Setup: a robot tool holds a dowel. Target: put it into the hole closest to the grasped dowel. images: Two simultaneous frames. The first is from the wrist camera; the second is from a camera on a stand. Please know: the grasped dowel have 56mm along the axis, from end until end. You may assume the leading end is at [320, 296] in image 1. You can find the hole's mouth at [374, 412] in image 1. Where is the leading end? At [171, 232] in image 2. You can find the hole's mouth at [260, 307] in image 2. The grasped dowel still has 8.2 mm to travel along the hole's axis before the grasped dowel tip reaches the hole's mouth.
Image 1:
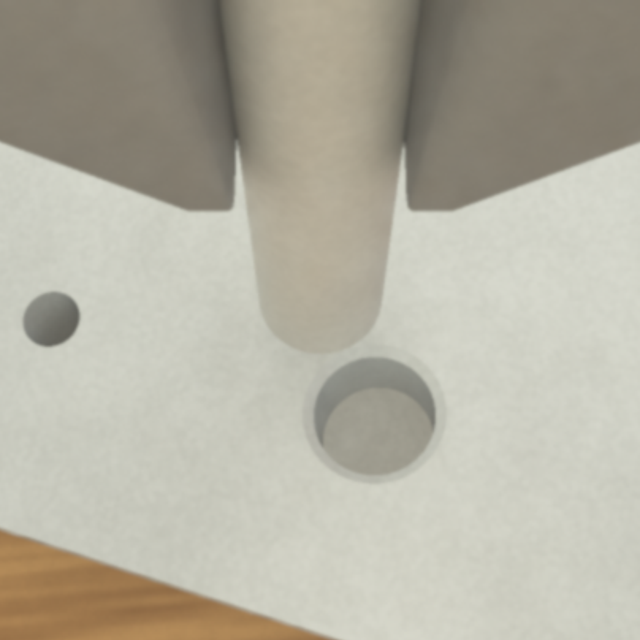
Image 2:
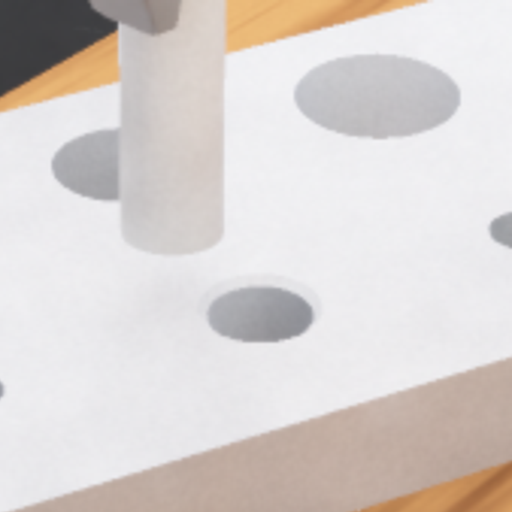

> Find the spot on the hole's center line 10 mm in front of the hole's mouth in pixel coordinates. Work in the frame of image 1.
[369, 385]
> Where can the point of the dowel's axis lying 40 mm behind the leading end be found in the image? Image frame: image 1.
[320, 23]
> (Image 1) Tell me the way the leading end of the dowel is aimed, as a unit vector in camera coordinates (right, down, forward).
[0.00, 0.34, 0.94]
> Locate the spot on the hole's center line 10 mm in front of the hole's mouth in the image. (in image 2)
[259, 234]
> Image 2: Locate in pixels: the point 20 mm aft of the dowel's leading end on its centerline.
[171, 71]
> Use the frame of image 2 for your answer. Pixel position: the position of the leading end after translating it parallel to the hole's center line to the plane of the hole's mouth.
[173, 292]
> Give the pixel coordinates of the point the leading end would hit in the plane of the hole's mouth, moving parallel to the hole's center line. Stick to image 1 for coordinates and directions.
[327, 324]
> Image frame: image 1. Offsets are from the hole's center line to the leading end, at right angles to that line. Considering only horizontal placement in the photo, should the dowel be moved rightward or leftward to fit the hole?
It should be moved rightward.
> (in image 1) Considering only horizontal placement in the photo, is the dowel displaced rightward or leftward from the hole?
It's displaced leftward.
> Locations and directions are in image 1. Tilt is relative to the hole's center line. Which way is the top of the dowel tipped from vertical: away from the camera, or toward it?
away
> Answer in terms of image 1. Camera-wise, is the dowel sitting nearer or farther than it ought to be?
farther
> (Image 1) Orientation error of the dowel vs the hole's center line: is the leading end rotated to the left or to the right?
left
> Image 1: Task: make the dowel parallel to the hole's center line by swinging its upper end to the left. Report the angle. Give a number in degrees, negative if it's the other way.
6
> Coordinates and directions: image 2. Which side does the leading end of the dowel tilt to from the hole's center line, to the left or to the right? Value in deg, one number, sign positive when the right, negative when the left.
-1
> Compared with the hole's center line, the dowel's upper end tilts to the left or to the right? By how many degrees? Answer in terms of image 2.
right, 1 degree
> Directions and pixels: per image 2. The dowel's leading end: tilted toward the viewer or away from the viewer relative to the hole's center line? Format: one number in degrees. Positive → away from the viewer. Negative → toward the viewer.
-6
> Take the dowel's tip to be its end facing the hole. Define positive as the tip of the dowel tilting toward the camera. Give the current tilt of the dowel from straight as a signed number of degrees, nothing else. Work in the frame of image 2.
6
